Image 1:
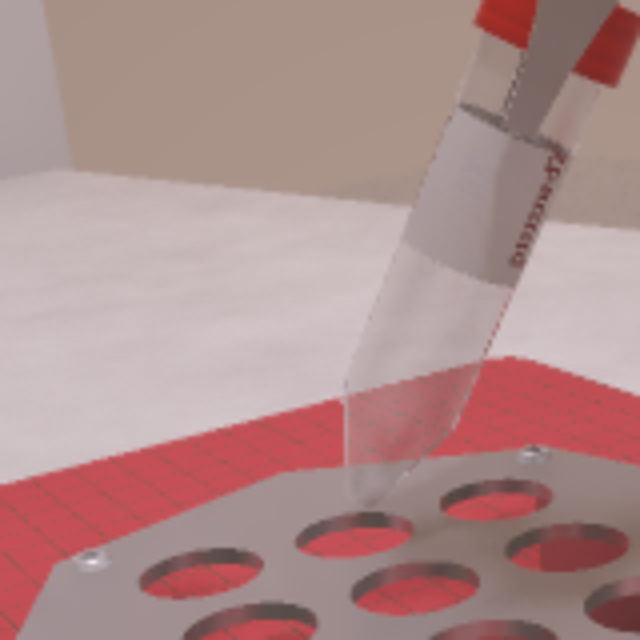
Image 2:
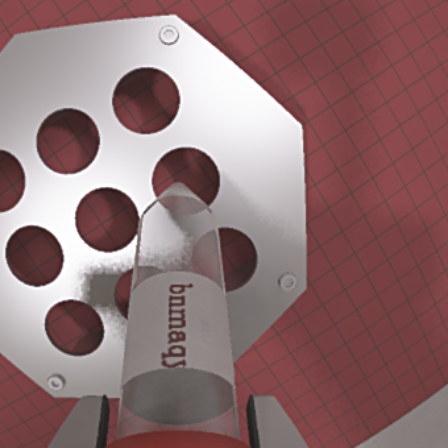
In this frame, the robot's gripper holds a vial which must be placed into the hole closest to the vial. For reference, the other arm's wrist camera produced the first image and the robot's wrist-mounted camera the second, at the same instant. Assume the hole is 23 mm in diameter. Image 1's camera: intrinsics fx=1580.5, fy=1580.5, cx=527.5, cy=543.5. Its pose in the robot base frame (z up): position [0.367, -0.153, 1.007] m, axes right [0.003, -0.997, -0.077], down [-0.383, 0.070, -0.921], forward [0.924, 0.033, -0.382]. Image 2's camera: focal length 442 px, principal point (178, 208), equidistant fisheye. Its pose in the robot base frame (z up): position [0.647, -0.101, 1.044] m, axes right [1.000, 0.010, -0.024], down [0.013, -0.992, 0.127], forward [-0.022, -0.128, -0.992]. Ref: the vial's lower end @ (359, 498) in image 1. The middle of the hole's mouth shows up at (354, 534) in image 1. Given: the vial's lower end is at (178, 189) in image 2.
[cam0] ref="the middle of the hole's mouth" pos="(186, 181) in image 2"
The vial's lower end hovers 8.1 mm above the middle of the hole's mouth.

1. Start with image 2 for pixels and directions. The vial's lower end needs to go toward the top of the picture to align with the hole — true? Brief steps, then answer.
Tip at (178, 189), hole at (186, 181)
Gap along the axis ≈ 8.1 mm
Pushed straight in, it lands at (178, 187)
Its miss has a component of 6.6 px toward the bottom of the picture
Scale that way ≈ 2.99 px/mm
Offset = 6.6 / 2.99 = 2.2 mm
Answer: Yes
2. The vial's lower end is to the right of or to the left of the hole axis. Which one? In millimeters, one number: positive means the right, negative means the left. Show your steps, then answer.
Tip at (178, 189), hole at (186, 181)
Gap along the axis ≈ 8.1 mm
Pushed straight in, it lands at (178, 187)
Its miss has a component of 7.4 px to the left
Scale that way ≈ 3.0 px/mm
Offset = 7.4 / 3.0 = 2.5 mm
Answer: -2.5
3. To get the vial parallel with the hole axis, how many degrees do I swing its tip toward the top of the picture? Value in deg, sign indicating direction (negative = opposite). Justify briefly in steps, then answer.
Tip at (178, 189)
50 mm back along its center line: (178, 309)
If it were straight, that would be at (172, 210)
The difference has a component of 105.2 px toward the bottom of the picture
At about 4.51 px/mm, that's 105.2 / 4.51 = 23.3 mm
Its tail end leans asin(23.3 / 50) = 28° that way, so its tip points toward the top of the picture
Answer: -28
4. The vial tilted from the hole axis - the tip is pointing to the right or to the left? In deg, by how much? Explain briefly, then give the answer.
Tip at (178, 189)
50 mm back along its center line: (178, 309)
If it were straight, that would be at (172, 210)
The difference has a component of 4.9 px to the right
At about 4.66 px/mm, that's 4.9 / 4.66 = 1.1 mm
Its tail end leans asin(1.1 / 50) = 1° that way, so its tip points to the left
Answer: 1° left
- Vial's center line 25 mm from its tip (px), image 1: (409, 380)
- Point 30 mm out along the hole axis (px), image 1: (335, 384)
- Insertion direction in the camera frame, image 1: [0.08, 0.92, 0.38]
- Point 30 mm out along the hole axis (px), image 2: (185, 188)
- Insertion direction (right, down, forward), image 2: [0.02, -0.13, 0.99]
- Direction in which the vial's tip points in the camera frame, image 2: [0.00, -0.58, 0.82]
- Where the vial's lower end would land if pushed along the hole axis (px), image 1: (364, 538)
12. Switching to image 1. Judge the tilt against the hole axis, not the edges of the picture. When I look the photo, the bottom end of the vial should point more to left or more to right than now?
right
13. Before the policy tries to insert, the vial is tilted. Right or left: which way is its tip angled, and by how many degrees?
Left, 28 degrees
